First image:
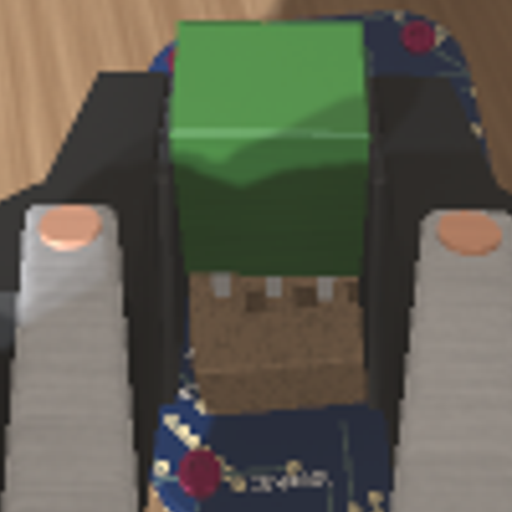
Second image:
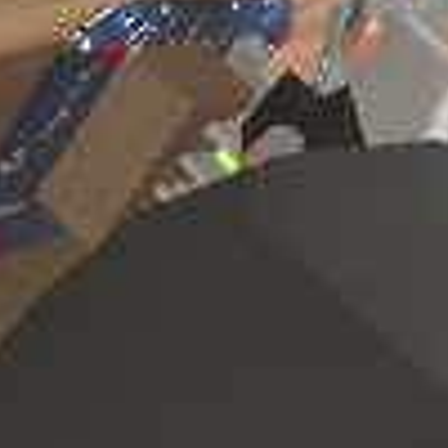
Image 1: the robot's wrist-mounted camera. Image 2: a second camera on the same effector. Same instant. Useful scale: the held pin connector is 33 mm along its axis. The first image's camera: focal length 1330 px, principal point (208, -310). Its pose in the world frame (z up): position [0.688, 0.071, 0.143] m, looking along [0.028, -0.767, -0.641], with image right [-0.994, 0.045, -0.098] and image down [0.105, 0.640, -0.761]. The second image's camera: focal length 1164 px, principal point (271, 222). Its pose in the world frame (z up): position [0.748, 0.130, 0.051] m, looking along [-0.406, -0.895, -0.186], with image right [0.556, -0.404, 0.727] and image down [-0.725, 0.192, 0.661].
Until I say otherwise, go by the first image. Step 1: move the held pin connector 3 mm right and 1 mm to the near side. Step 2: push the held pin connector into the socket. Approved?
No. Swing the held pin connector's rear end 3° left, pivoting on its tip. Roll it 5° counterclockwise, as seen from its rear end. Then make that move, and slide it straight in.
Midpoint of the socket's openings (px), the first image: (303, 270)
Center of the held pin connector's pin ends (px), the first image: (273, 265)
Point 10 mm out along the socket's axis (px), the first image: (298, 219)
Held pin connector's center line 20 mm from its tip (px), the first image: (271, 157)
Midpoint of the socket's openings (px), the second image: (176, 170)
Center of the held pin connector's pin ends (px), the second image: (193, 155)
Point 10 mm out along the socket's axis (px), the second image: (235, 225)
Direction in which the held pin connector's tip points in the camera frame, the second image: [-0.69, -0.70, 0.16]
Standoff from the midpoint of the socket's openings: 0 mm
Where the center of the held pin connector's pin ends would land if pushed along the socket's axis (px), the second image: (190, 152)
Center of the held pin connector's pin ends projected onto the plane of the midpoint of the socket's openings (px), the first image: (274, 267)

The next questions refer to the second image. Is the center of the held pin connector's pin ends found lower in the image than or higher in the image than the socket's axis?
Higher
